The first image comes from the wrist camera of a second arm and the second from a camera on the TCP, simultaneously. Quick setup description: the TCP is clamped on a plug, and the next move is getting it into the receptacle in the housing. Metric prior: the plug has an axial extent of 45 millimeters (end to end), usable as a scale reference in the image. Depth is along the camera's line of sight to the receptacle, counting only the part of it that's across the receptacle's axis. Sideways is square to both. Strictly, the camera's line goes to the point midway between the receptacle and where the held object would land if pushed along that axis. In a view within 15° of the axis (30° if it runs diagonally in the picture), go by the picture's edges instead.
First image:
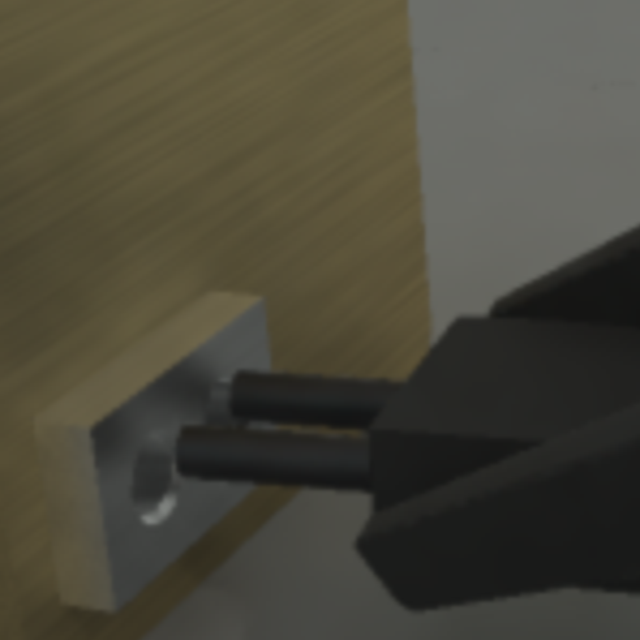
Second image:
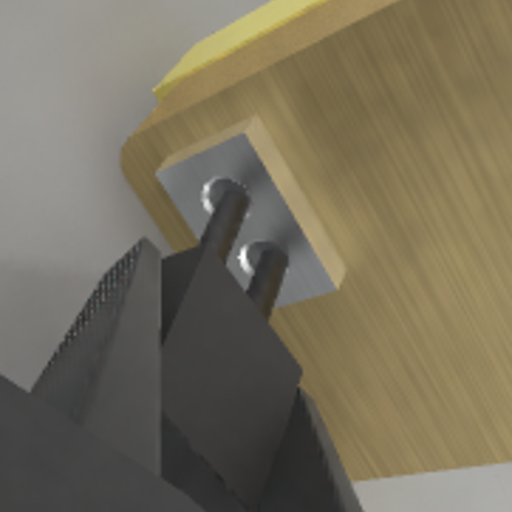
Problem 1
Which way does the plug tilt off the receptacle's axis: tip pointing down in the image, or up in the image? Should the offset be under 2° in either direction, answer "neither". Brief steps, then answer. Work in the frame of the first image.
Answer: Tip at [213, 422]
20 mm back along its center line: [428, 438]
If it were straight, that would be at [417, 451]
The difference has a component of 14.7 px up in the image
At about 11.67 px/mm, that's 14.7 / 11.67 = 1.3 mm
Its rear end leans asin(1.3 / 20) = 4° that way, so its tip points down in the image
Answer: Down
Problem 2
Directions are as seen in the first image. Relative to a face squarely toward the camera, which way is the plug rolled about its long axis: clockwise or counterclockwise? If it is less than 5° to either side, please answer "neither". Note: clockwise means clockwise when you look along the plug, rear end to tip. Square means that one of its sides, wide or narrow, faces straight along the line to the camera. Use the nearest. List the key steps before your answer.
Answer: Across its tip, its midline runs from [210, 399] to [215, 445]
Square to the camera, that would run from [215, 397] to [211, 447]
So it's rolled about 26° counterclockwise
Answer: Counterclockwise
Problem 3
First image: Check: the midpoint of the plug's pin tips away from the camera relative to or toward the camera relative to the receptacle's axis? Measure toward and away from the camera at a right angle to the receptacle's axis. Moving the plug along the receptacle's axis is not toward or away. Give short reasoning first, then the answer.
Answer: The first image: tip at [213, 422], receptacle at [193, 447]
The second image: tip at [254, 231], receptacle at [246, 231]
Let g be the gap along the axis, d the offset away from the first image's camera, and s the offset downward in the first image
s ≈ -2.5 mm
In the first image it looks 1.4 mm out along the axis: 0.87 g + 0.5 d = 1.4
In the second image it looks 1.1 mm across the axis (right is positive): 0.48 d - 0.88 s = 1.1
Solving: g = 2.9 mm, d = -2.3 mm
Answer: Toward
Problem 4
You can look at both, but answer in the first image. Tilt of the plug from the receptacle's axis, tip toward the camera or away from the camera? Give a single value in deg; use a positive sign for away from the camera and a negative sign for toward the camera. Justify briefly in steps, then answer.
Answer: If it were straight, the plug would be seen about 60° from end-on
It's seen about 67° from end-on
Its rear end leans 67 - 60 = 7° away from the camera, so its tip points toward the camera
Answer: -7
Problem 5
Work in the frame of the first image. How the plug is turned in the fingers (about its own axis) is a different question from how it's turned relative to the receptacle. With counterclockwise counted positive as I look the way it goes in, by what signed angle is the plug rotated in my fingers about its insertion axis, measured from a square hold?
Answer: -14°
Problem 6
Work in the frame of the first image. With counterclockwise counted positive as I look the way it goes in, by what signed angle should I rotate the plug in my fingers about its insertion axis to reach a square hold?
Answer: 14°
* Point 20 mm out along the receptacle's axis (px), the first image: [393, 476]
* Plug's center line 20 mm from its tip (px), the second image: [218, 323]
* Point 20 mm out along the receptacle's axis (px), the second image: [200, 306]
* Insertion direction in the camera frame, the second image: [0.41, -0.63, 0.66]
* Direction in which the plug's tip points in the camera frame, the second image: [0.34, -0.72, 0.60]
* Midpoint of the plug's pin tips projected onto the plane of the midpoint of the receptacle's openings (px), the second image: [260, 221]
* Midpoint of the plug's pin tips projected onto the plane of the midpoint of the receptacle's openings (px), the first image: [185, 418]
